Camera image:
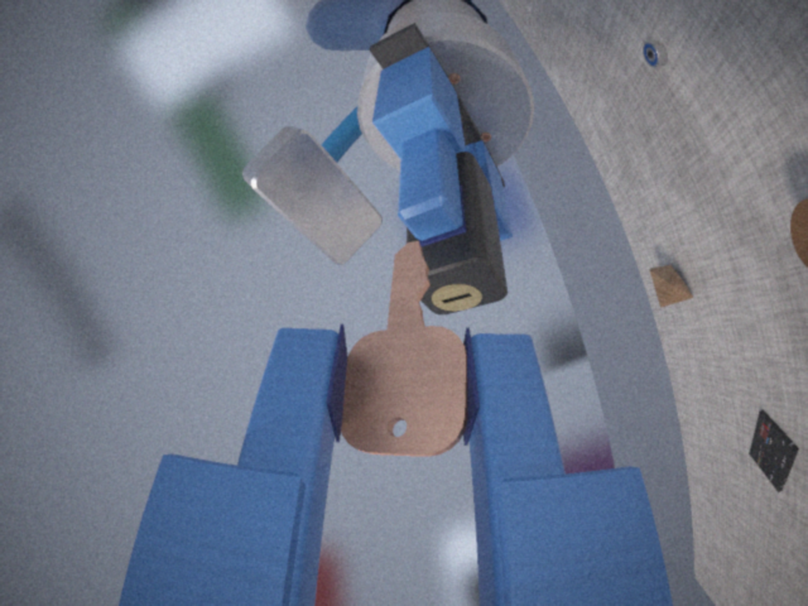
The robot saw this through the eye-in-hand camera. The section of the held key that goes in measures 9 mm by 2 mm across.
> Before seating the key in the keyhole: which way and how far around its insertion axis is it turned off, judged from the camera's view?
clockwise 10°
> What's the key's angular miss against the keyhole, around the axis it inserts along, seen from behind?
10 degrees clockwise
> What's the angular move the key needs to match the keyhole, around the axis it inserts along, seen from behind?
10 degrees counterclockwise
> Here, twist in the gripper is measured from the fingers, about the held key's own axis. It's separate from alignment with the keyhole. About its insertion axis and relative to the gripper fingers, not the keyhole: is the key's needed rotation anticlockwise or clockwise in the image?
clockwise
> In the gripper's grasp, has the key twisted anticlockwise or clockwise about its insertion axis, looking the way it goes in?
Anticlockwise
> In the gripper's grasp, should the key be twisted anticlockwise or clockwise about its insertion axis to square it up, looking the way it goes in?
Clockwise
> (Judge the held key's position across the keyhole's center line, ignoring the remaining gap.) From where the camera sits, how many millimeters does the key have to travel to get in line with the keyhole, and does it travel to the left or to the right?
11 mm, to the right
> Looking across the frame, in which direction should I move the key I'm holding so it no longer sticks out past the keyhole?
To the right.
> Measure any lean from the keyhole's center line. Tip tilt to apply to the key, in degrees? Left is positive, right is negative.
+3°
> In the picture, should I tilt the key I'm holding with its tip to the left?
Yes
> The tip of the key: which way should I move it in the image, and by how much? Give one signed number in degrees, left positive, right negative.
3°
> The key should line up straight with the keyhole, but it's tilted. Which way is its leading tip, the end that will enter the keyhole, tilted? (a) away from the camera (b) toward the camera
b
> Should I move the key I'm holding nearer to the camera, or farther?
I should move it farther.
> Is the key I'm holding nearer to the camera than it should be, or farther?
It's nearer than it should be.
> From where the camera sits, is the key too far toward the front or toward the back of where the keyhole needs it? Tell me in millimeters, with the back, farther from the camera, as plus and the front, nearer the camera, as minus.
-26 mm
